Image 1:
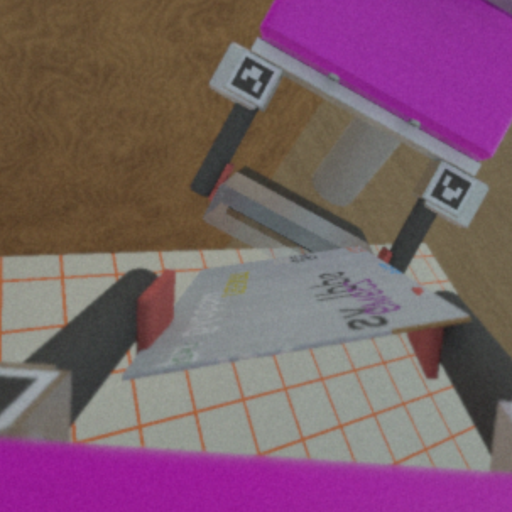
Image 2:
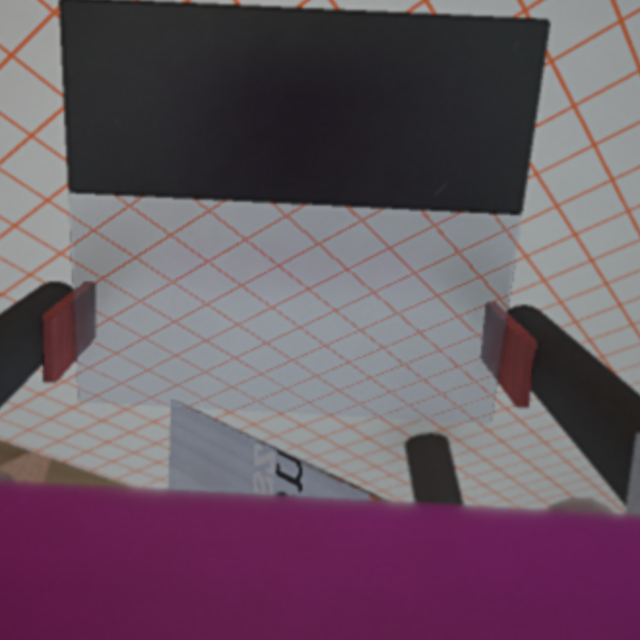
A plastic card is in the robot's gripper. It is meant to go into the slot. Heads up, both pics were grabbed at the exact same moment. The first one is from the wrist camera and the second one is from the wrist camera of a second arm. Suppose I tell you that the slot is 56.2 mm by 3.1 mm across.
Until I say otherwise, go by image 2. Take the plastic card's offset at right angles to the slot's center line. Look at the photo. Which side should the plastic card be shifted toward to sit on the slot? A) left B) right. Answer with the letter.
B
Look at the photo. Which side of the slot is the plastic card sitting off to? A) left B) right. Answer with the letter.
A
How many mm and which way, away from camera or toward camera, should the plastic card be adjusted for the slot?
2.2 mm toward the camera.
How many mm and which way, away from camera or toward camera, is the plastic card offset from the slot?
2.2 mm away from the camera.
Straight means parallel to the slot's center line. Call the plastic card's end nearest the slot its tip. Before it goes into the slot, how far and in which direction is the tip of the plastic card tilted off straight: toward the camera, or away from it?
10° away from the camera
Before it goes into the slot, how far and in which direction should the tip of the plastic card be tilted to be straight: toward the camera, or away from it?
10° toward the camera
